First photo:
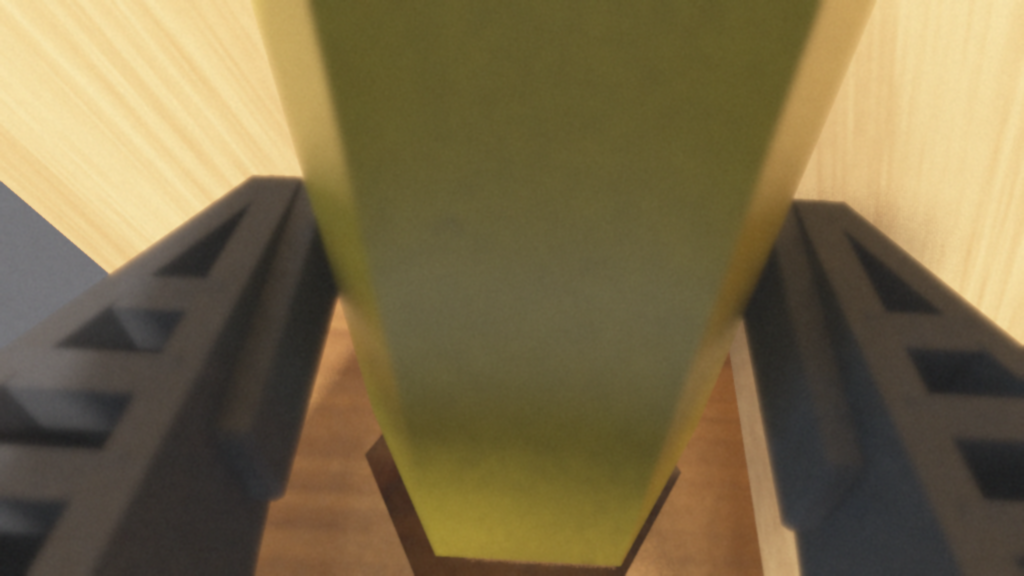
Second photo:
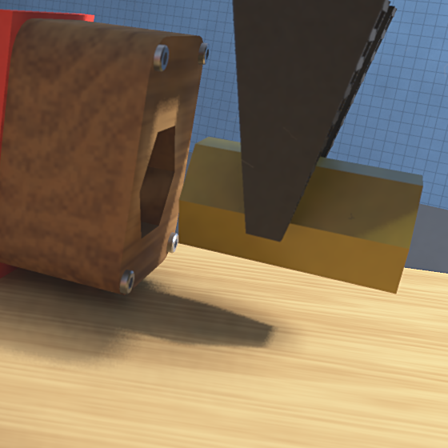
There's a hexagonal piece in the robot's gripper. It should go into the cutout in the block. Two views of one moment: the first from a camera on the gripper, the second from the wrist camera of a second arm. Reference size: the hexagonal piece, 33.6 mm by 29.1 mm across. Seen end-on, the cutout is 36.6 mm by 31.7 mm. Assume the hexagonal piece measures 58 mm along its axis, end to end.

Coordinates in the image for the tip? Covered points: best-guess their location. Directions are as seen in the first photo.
(533, 418)
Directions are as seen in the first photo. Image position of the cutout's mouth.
(522, 463)
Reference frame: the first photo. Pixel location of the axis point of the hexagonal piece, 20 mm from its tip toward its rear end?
(539, 300)
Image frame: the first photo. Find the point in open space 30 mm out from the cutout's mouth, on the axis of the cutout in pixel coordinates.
(529, 306)
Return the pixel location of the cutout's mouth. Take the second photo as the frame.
(158, 181)
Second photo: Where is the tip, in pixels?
(193, 189)
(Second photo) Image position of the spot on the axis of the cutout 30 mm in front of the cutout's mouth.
(260, 202)
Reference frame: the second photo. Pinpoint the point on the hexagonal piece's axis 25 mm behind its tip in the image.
(281, 207)
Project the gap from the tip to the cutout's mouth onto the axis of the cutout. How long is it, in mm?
11 mm
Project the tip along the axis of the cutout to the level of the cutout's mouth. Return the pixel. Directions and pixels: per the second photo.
(157, 181)
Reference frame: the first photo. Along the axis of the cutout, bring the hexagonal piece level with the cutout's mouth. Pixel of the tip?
(530, 464)
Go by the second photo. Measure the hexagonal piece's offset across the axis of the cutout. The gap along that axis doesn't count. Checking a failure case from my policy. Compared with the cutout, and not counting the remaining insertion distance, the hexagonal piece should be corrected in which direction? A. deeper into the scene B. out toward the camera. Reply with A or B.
A
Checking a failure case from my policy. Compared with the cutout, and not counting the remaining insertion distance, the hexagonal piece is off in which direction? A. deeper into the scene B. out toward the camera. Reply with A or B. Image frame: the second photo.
B
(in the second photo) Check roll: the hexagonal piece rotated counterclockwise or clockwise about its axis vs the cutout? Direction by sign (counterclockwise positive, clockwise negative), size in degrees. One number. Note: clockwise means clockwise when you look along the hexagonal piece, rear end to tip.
0
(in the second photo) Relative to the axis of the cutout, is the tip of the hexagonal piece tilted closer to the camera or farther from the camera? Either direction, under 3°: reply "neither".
neither
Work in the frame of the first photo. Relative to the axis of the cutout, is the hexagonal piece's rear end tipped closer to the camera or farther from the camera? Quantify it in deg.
0°
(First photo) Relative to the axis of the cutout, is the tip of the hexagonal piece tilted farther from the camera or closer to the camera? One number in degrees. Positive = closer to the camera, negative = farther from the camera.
0
